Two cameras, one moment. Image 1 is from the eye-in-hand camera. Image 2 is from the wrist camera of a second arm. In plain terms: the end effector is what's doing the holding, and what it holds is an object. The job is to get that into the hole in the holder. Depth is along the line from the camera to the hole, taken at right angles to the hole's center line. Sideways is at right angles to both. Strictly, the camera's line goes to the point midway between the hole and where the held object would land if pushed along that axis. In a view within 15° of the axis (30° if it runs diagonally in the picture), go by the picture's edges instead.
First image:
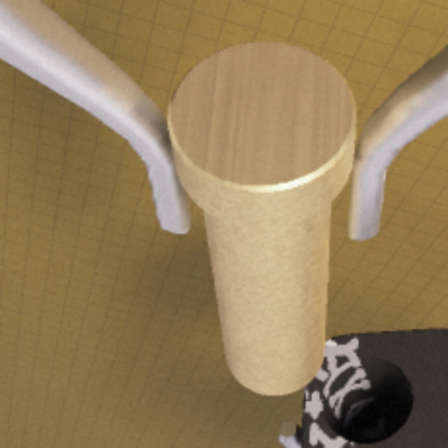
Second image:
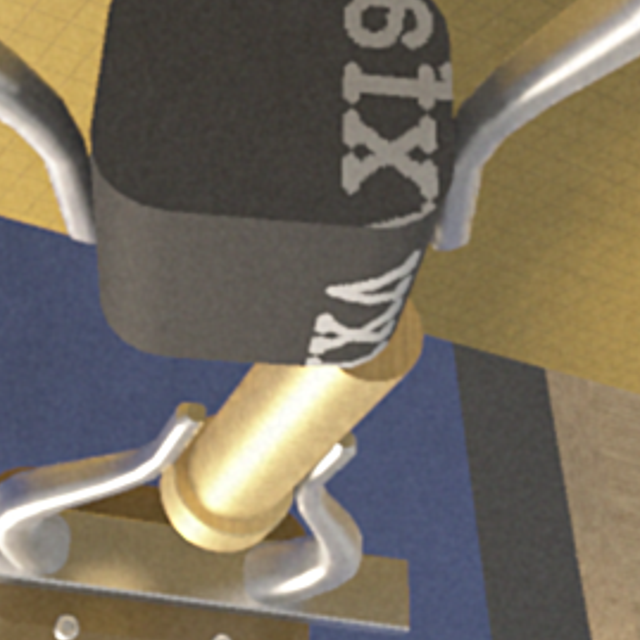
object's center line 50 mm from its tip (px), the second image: [255, 450]
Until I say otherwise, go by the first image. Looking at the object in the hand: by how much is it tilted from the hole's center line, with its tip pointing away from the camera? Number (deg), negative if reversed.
8
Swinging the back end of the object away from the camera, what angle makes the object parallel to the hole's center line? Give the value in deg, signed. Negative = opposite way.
8
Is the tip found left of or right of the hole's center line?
left
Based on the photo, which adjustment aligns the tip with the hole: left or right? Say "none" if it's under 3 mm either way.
right
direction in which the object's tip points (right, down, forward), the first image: [0.02, 0.55, 0.84]
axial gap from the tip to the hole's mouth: 24 mm
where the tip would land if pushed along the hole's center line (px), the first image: [305, 400]
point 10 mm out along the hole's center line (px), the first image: [357, 378]
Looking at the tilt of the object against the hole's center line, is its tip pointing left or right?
left
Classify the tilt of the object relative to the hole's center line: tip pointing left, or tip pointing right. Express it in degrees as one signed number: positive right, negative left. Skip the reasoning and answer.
-11
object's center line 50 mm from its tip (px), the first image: [266, 200]
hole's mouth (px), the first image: [367, 399]
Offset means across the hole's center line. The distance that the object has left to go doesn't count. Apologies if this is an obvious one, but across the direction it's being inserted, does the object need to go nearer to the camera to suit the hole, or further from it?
nearer
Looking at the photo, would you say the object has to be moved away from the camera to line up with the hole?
No
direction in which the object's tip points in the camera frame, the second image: [0.33, -0.53, -0.78]
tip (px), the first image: [274, 348]
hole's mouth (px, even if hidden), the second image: [293, 235]
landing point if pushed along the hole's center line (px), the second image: [392, 240]
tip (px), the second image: [365, 323]
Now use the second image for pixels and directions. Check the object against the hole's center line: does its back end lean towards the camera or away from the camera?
towards
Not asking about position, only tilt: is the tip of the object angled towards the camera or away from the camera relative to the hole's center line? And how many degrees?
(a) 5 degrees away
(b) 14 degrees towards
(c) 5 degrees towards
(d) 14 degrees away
a
